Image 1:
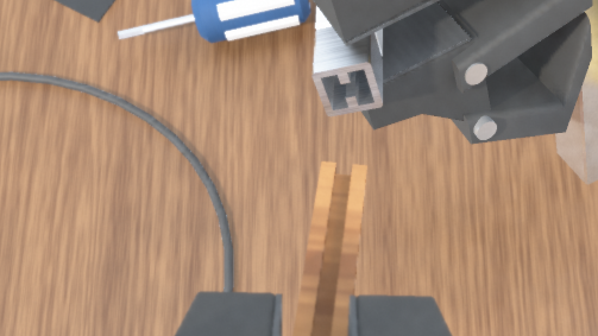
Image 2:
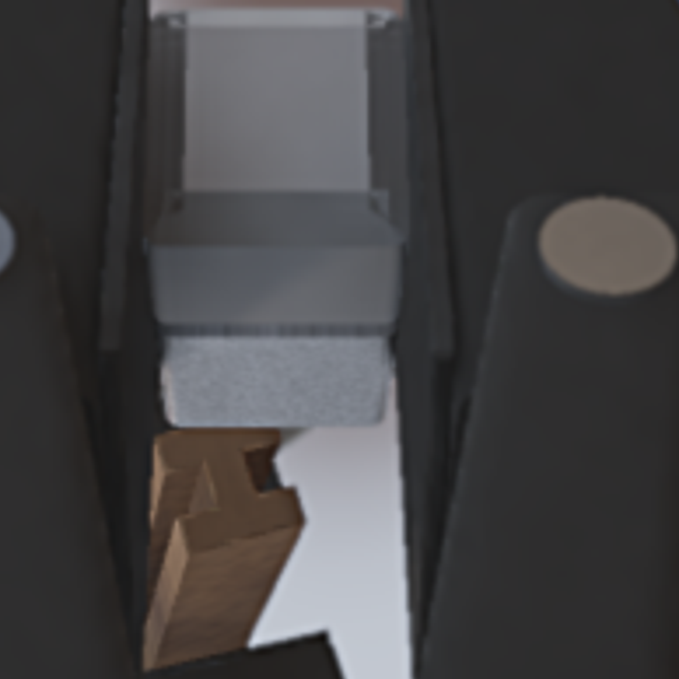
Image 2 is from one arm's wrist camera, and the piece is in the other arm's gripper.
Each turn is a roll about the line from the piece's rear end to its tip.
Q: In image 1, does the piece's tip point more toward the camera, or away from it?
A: away
